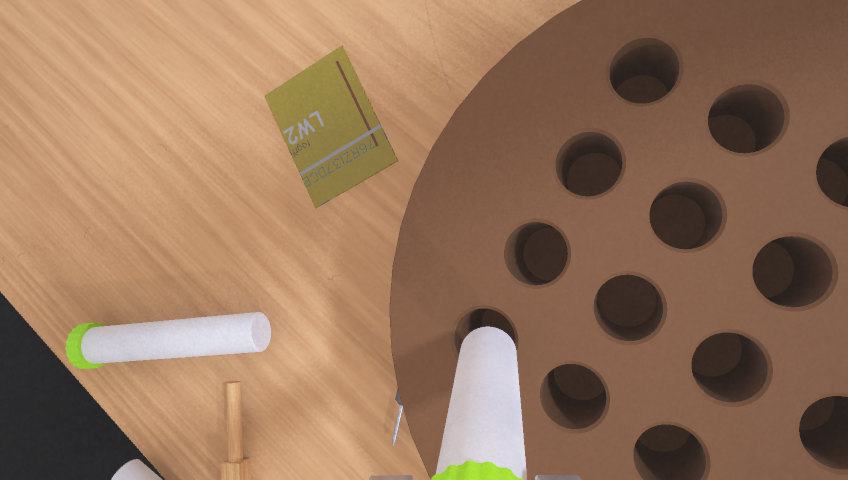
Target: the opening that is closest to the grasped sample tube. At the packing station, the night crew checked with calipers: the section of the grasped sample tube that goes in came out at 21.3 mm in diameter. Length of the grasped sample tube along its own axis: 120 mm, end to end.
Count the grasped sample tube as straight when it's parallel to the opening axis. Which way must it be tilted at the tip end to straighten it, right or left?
right

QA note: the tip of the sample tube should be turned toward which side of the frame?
Right

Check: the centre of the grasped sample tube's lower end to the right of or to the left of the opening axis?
Right

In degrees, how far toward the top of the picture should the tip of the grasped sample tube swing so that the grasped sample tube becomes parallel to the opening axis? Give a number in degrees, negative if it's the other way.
-9

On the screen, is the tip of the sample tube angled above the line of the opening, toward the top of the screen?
Yes

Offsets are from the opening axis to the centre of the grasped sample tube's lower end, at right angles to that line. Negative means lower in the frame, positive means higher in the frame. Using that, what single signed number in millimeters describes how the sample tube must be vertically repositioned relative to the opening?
+3.1 mm

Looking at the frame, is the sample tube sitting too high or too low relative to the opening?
Too low

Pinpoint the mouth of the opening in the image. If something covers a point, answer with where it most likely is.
[483, 339]

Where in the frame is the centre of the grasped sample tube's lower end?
[488, 353]

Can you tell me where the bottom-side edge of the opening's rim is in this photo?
[483, 371]

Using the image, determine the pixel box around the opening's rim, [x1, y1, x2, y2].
[453, 308, 514, 371]

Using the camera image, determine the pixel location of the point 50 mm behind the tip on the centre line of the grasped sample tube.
[485, 404]

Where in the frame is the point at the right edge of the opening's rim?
[514, 341]

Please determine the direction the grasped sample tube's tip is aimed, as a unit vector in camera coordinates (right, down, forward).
[0.12, -0.14, 0.98]

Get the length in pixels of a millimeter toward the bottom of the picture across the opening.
2.5

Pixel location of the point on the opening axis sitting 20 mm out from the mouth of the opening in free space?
[472, 346]

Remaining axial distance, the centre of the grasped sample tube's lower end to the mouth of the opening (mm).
Unclear when looking along the axis: roughly 3 to 30 mm. A side view would settle it.

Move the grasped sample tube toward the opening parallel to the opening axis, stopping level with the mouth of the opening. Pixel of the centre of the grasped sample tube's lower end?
[495, 348]

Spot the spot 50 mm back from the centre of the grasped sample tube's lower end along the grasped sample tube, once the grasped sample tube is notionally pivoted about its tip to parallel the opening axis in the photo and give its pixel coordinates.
[454, 376]

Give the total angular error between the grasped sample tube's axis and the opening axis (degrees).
14°
